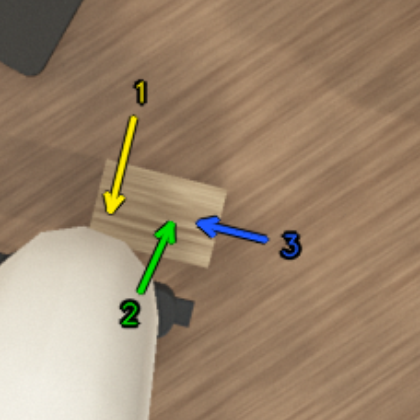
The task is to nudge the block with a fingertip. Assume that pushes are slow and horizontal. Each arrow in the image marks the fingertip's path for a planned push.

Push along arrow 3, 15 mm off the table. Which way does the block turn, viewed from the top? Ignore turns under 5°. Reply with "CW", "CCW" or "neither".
neither
